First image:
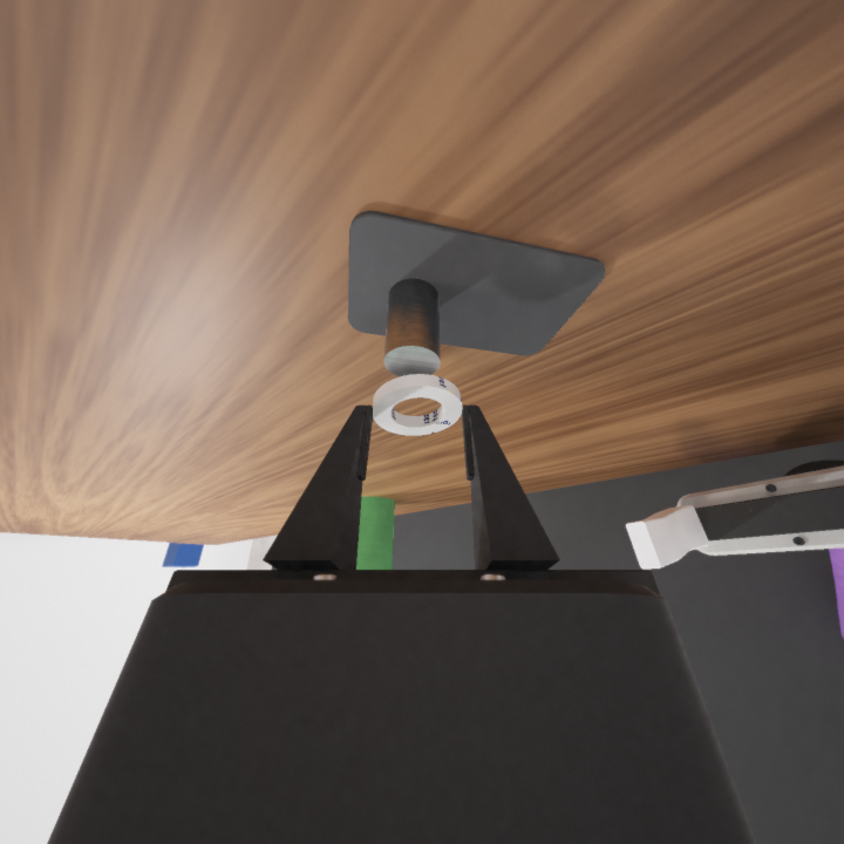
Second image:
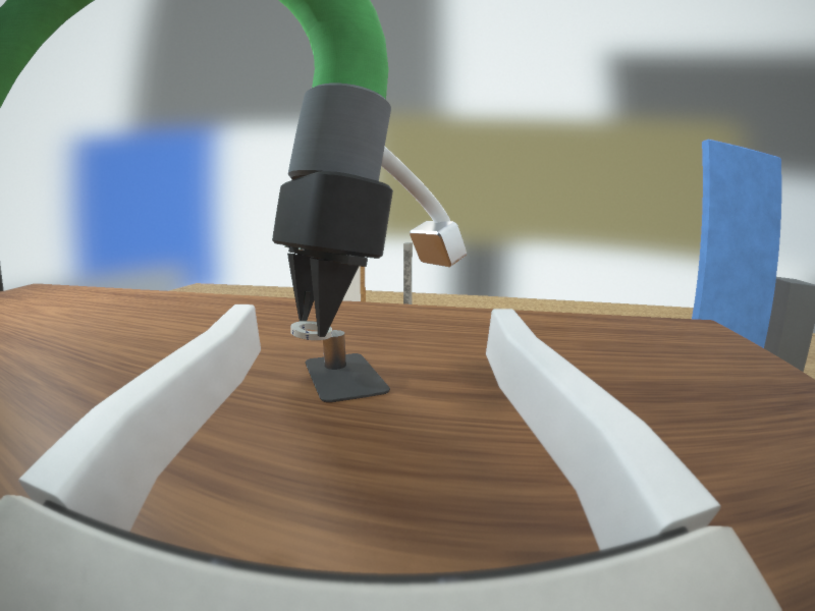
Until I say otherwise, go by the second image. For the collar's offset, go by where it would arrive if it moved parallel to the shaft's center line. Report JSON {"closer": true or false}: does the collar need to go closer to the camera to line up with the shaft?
{"closer": false}
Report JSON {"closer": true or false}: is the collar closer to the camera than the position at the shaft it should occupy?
{"closer": true}
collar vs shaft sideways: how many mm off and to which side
17.8 mm, left
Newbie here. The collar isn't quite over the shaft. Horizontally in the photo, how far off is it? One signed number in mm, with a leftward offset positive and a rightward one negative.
+17.8 mm
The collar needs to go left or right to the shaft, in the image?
Right
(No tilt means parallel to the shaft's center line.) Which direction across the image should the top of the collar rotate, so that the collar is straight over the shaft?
Left
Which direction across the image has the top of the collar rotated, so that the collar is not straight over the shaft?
Right
